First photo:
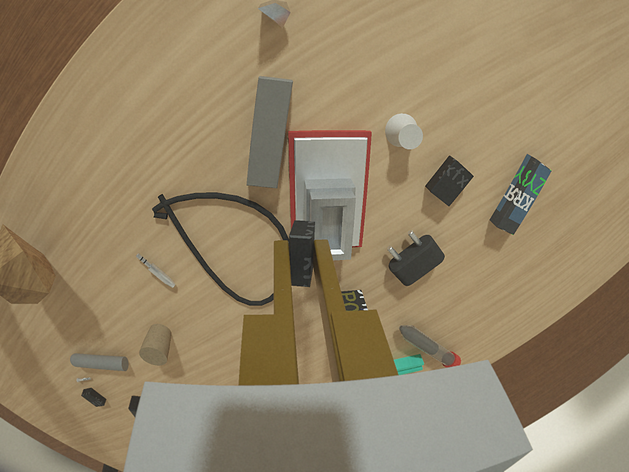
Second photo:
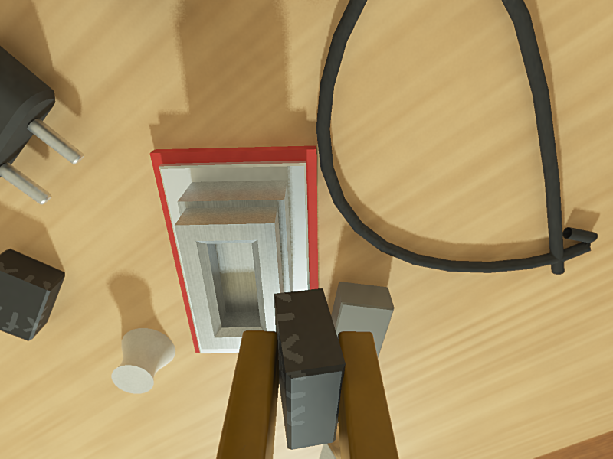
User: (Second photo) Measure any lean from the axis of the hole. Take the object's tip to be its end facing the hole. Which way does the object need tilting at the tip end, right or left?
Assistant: Right
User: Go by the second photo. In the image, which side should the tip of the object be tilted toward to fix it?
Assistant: Right
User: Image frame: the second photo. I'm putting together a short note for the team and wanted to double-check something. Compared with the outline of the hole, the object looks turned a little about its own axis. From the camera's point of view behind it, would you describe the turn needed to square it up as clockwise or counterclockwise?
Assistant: Counterclockwise
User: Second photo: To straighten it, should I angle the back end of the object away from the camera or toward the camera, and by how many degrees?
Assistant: Toward the camera, 5.6 degrees
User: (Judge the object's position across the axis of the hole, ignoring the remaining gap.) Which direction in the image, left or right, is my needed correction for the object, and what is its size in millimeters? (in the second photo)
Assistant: Left, 18 mm
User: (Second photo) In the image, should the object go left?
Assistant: Yes
